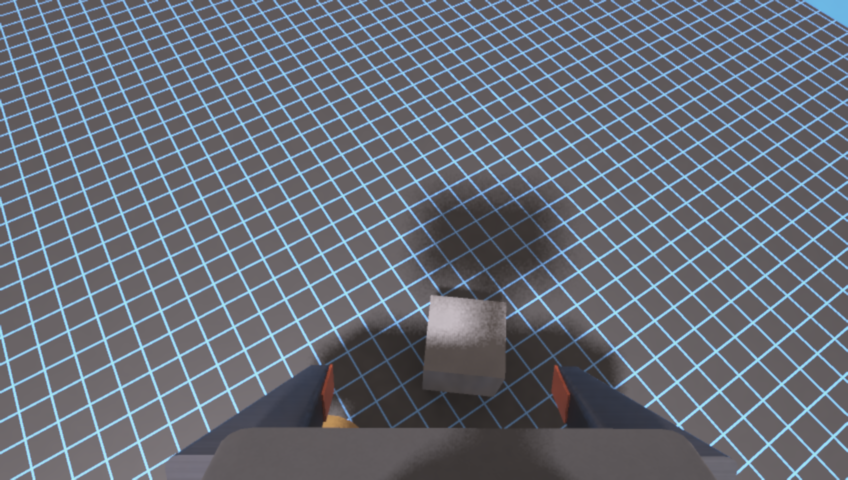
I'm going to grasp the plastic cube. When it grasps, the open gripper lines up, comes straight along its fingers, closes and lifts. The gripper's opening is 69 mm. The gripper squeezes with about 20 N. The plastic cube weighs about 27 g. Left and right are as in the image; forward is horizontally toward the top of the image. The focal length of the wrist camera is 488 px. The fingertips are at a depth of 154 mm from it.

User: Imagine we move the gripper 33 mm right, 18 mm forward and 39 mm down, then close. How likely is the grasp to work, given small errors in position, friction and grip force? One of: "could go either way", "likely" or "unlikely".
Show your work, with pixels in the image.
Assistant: Open fingertips: (434, 357) and (604, 358)
Their height above the table: 22 mm
Way in: a finger hits the plastic cube at (434, 371).
Answer: unlikely

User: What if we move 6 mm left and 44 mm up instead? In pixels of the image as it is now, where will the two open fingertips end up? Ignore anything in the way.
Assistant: (280, 330) and (570, 331)

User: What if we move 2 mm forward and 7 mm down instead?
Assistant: (337, 376) and (546, 377)
